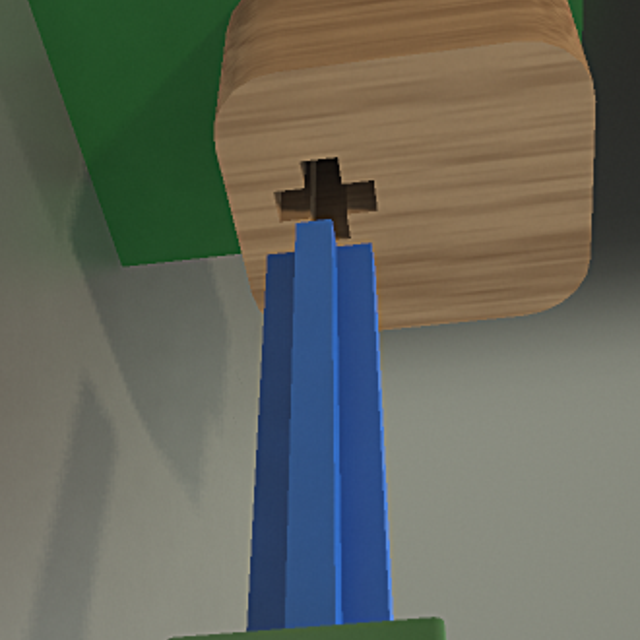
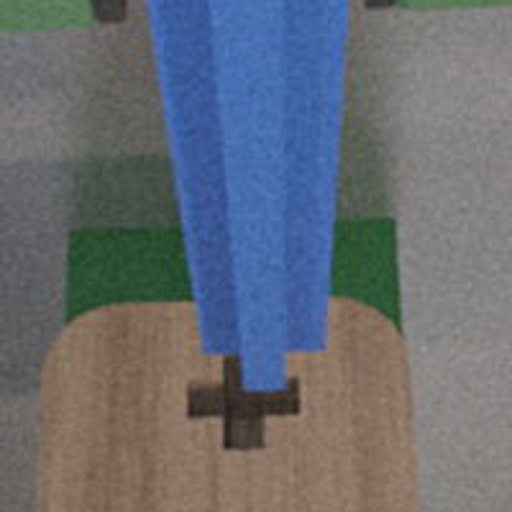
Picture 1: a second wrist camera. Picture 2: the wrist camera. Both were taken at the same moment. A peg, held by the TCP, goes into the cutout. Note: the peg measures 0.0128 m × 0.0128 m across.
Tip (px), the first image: (321, 258)
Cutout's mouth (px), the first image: (325, 201)
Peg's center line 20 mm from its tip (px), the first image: (321, 373)
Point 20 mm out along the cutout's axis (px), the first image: (325, 299)
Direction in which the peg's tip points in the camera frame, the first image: [0.00, -0.72, 0.70]
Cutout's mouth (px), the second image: (243, 397)
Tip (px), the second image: (263, 337)
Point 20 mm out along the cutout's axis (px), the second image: (236, 319)
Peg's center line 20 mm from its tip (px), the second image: (259, 239)
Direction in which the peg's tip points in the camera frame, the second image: [0.07, 0.28, 0.96]
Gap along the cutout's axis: 15 mm
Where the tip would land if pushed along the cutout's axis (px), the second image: (266, 395)
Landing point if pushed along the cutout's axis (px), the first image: (322, 184)
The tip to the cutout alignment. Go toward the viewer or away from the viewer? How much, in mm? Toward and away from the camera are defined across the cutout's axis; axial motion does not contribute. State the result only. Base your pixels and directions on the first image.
3 mm away
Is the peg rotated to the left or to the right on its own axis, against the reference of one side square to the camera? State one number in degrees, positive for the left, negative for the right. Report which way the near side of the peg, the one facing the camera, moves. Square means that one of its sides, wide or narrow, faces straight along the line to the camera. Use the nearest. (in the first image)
8
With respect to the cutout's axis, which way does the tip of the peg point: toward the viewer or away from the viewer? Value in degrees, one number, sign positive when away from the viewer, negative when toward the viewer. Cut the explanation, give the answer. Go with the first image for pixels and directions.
0
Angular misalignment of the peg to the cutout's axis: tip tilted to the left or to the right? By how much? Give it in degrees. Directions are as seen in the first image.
0 deg
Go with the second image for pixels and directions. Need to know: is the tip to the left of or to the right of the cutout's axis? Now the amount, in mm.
3 mm right
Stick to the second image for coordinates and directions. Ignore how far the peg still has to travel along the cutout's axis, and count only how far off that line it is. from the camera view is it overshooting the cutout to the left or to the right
to the right
